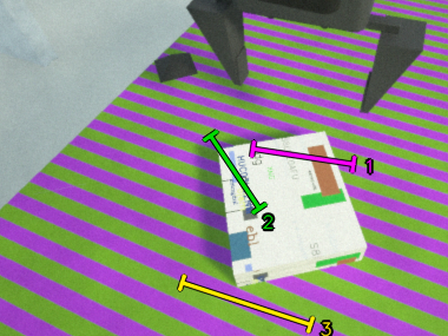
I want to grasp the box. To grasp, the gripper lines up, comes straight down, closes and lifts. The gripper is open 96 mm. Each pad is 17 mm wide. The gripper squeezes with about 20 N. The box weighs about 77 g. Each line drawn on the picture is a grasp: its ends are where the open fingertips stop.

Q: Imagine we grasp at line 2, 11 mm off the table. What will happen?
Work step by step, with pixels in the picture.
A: Open fingertips: (210, 135) and (259, 208)
Way in: a finger hits the box at (266, 195).
Answer: A finger hits the box on the way in.
